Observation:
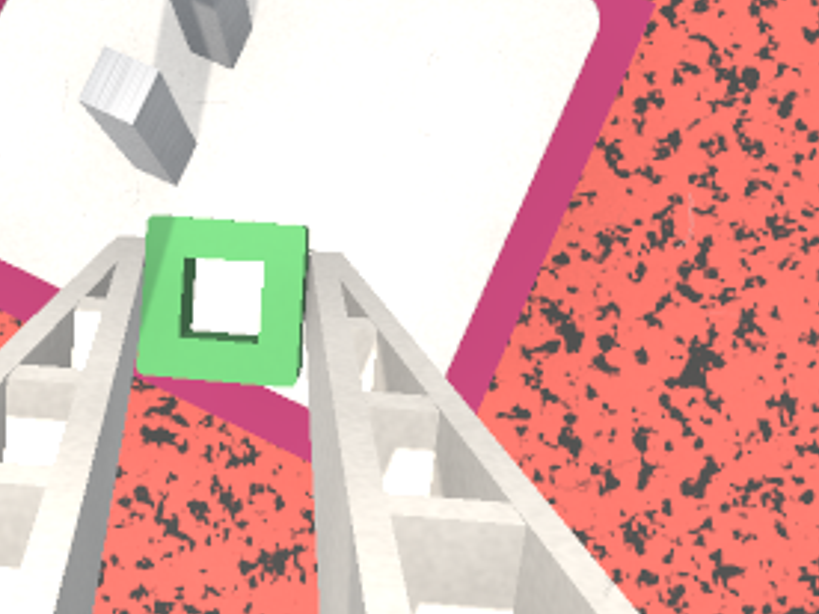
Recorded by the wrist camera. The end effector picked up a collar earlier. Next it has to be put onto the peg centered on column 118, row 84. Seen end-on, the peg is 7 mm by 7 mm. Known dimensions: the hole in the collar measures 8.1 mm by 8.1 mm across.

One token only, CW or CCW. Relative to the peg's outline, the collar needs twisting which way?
CW

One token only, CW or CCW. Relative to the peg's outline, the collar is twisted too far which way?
CCW

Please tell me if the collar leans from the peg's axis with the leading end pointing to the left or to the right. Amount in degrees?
right, 2°

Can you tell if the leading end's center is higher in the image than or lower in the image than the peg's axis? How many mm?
lower, 24.0 mm

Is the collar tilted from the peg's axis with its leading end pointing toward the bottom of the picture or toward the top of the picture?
up

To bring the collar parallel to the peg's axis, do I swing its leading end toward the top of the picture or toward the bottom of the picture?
down

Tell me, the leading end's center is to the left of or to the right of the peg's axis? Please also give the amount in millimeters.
right, 12.8 mm

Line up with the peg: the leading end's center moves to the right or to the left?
left
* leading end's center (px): x=231, y=295
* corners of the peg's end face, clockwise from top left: x=104, y=45, x=159, y=69, x=132, y=124, x=77, y=99
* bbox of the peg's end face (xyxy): [77, 45, 159, 124]
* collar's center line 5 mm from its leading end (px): x=226, y=297
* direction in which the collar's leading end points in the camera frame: [0.14, 0.07, 0.99]
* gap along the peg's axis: 1.3 mm
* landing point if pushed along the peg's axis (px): x=232, y=296
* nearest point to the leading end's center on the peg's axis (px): x=116, y=82
